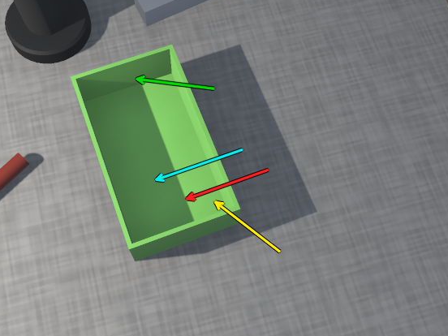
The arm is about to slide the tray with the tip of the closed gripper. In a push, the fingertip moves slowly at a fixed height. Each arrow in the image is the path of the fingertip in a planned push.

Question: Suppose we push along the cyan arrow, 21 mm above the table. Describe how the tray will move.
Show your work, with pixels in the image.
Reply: The push goes from (241, 149) to (156, 179).
In the image, it goes mostly left.
The center of mass is at (154, 153).
The push's line passes below the center of mass.
Pushing left, below the center of mass, turns it clockwise.
Answer: It slides, and turns clockwise by about 30° (seen from above).
